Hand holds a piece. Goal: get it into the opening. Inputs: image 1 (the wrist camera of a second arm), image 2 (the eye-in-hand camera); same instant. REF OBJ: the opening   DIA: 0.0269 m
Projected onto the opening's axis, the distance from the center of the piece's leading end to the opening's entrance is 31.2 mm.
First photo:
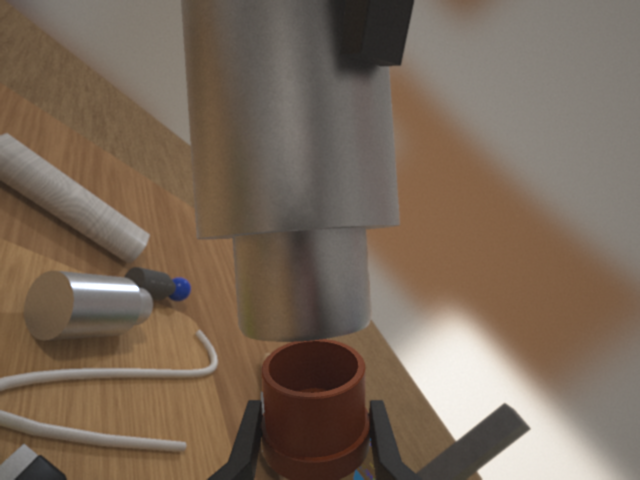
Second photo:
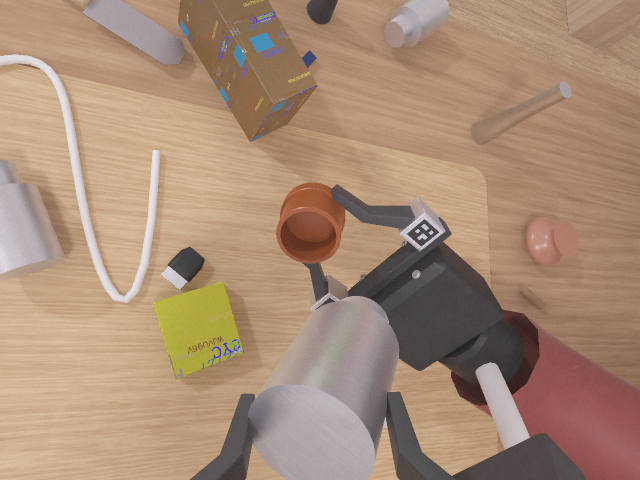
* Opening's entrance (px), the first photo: (313, 364)
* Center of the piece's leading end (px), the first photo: (306, 325)
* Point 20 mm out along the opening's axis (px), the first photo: (311, 302)
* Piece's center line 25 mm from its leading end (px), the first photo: (297, 197)
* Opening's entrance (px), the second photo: (308, 236)
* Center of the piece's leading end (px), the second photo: (360, 321)
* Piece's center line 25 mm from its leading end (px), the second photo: (345, 355)
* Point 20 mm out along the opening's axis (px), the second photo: (303, 259)
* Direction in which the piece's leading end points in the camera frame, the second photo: [0.31, -0.33, 0.89]
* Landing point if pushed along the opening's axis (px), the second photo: (359, 279)
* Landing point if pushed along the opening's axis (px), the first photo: (311, 456)

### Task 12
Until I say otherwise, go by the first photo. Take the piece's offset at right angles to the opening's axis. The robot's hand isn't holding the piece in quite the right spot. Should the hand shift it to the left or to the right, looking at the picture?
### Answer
It should shift it to the right.

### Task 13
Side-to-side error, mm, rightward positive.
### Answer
-1.4 mm

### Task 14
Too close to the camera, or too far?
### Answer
Too close.

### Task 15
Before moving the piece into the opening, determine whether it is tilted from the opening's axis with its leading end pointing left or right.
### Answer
Right

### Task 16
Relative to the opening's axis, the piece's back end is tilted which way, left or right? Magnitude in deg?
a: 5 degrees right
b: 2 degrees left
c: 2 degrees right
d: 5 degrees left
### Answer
b

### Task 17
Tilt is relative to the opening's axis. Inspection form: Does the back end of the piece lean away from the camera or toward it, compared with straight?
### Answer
The back end leans 16° away from the camera.

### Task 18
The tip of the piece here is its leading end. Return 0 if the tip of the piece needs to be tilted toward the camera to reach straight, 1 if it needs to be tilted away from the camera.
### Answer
1
